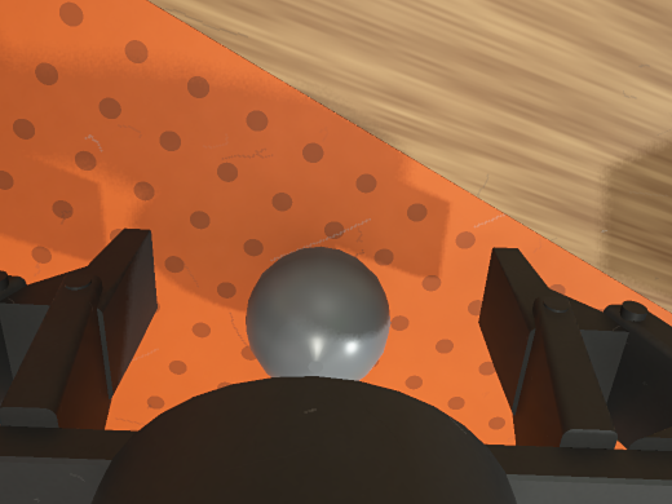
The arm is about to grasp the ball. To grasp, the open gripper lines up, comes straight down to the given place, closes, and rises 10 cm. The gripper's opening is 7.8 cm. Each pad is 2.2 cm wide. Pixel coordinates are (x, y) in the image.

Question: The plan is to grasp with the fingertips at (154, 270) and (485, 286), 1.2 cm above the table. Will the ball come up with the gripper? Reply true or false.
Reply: true
